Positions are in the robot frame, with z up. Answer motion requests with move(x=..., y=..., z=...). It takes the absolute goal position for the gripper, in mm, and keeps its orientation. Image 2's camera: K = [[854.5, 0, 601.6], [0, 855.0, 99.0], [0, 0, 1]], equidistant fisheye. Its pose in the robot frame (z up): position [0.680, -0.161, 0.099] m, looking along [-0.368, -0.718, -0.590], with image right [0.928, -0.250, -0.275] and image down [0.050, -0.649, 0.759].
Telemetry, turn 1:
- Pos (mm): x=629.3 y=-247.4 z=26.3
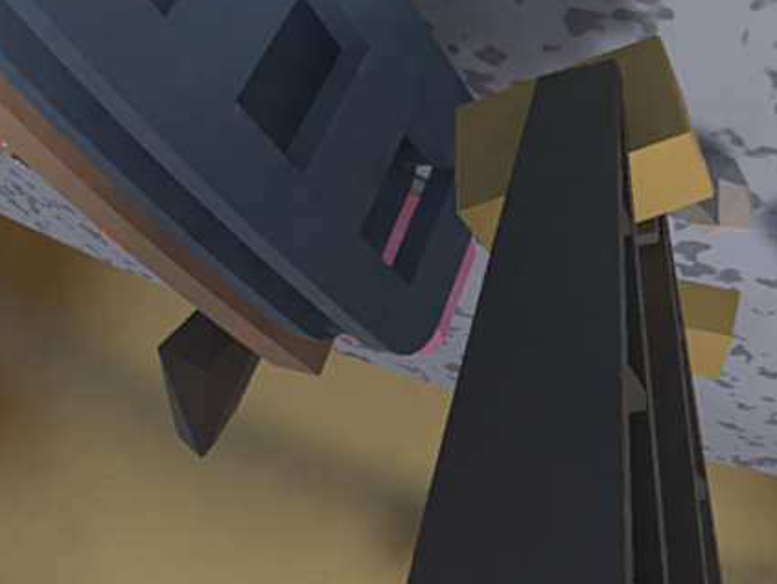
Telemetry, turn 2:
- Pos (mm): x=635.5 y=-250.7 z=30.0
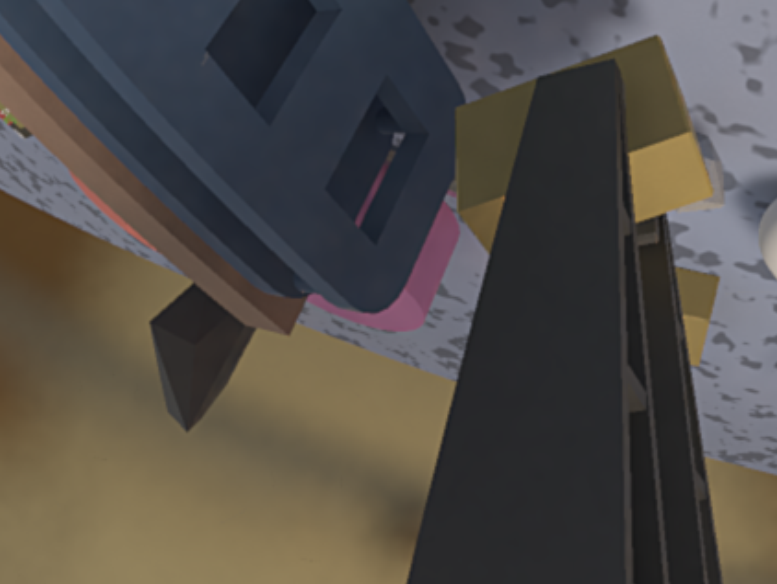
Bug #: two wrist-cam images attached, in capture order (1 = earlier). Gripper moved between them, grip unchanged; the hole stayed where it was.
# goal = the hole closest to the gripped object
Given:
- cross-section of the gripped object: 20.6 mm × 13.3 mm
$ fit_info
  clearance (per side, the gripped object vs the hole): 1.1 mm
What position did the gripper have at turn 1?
x=629.3 y=-247.4 z=26.3

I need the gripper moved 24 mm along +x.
move(x=659.5, y=-250.7, z=30.0)
